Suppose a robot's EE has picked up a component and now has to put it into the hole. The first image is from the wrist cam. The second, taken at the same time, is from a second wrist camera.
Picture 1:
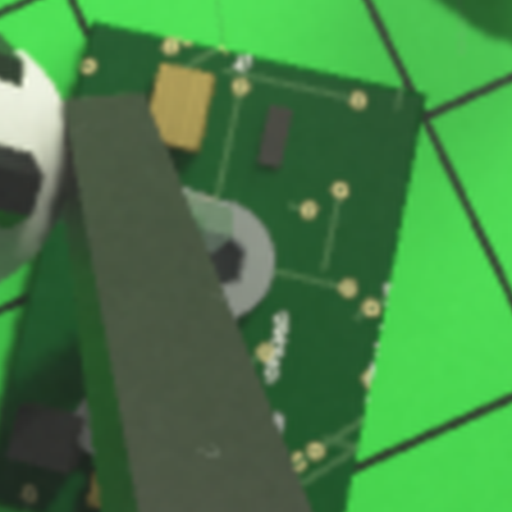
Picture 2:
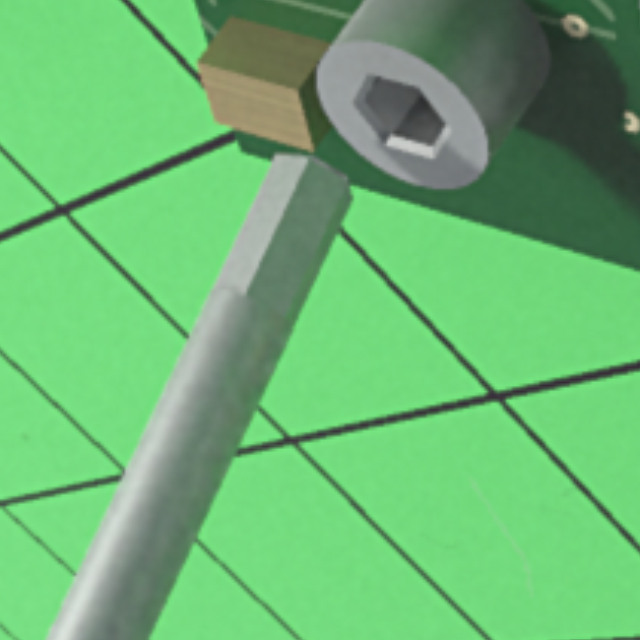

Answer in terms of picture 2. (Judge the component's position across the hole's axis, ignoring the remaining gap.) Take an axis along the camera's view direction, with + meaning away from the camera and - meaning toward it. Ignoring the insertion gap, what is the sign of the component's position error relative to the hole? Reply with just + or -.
+
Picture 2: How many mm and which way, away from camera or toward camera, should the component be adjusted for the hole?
2.6 mm toward the camera.
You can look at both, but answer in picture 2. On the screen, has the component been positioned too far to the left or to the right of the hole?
It has been positioned too far to the left.
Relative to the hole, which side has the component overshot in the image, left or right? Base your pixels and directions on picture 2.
Left
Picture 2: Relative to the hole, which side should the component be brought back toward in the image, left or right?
Right
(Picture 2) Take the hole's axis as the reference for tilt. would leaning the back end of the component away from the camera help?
no
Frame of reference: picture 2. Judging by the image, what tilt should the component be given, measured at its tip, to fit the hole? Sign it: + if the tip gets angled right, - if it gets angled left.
10.3°
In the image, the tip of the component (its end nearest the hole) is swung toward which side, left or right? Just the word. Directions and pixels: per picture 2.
left
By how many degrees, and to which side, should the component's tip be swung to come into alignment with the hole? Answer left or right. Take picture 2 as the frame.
10.3 degrees, right
